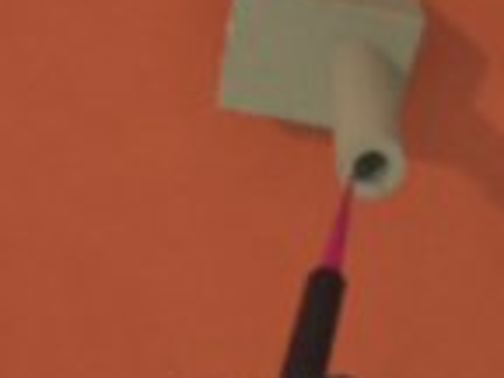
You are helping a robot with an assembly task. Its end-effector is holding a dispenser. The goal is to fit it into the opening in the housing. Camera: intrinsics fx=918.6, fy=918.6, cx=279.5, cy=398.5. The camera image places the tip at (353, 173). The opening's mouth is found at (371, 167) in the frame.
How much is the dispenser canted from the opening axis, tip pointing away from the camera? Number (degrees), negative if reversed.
6
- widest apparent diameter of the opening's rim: 37 px
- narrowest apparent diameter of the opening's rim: 33 px
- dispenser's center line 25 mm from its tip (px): (341, 222)
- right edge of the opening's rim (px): (389, 164)
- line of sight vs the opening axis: 29°
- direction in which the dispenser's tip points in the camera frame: [0.17, -0.62, 0.77]
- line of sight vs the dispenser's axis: 25°
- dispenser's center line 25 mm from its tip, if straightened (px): (360, 231)
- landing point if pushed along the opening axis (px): (352, 164)
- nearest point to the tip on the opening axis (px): (372, 176)
